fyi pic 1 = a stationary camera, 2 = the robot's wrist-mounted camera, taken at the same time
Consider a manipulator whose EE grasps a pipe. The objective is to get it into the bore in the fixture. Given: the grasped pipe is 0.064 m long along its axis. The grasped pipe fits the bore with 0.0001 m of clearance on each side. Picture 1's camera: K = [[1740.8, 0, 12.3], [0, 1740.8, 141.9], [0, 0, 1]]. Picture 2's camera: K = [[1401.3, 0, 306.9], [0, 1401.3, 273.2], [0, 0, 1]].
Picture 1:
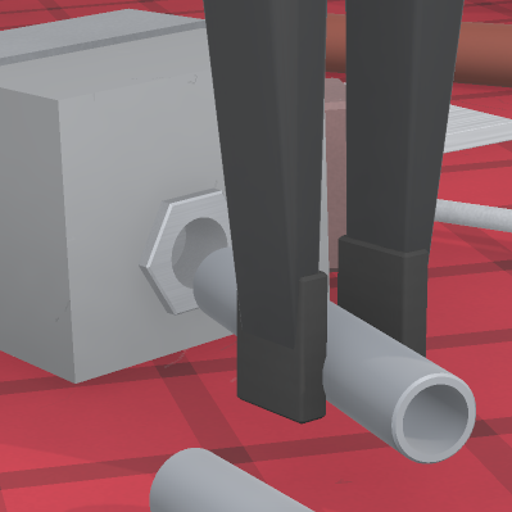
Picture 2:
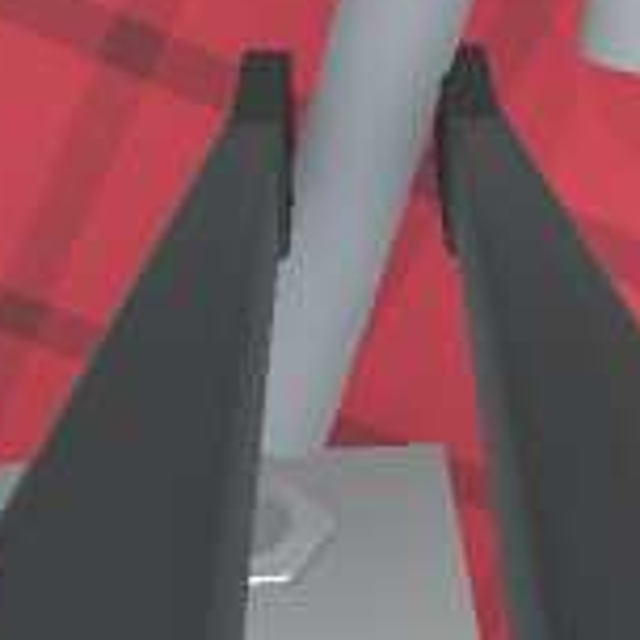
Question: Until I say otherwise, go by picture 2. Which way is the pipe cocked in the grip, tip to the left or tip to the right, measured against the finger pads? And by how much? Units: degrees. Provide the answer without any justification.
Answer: Left, 17°
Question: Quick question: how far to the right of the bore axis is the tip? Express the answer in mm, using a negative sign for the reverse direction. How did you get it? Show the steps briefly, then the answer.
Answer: Tip at (275, 423), bore at (238, 523)
Gap along the axis ≈ 12.6 mm
Pushed straight in, it lands at (281, 514)
Its miss has a component of 43.4 px to the right
Scale that way ≈ 8.72 px/mm
Offset = 43.4 / 8.72 = 5.0 mm
=> +5.0
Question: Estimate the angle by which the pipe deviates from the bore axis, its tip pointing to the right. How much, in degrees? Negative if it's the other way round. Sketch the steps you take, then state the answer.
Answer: Tip at (275, 423)
30 mm back along its center line: (348, 186)
If it were straight, that would be at (260, 177)
The difference has a component of 87.1 px to the right
At about 9.9 px/mm, that's 87.1 / 9.9 = 8.8 mm
Its back end leans asin(8.8 / 30) = 17° that way, so its tip points to the left
=> -17
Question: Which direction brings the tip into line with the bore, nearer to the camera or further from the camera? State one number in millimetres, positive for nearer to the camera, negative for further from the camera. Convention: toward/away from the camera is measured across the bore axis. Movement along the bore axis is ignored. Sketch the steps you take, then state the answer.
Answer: Picture 2: tip at (275, 423), bore at (238, 523)
Picture 1: tip at (227, 283), bore at (199, 253)
Let g be the gap along the axis, d the offset away from picture 2's camera, and s the offset to the right in picture 2
s ≈ 5.0 mm
In picture 2 it looks 10.5 mm out along the axis: 0.78 g + 0.62 d - 0.01 s = 10.5
In picture 1 it looks 3.3 mm across the axis (down is positive): 0.88 d + 0.48 s = 3.3
Solving: g = 12.7 mm, d = 1.0 mm
=> +1.0
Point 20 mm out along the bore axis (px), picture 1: (281, 278)
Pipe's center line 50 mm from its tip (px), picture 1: (380, 383)
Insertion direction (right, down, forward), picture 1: [-0.56, -0.15, 0.81]
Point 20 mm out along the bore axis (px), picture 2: (226, 376)
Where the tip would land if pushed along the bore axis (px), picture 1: (177, 267)
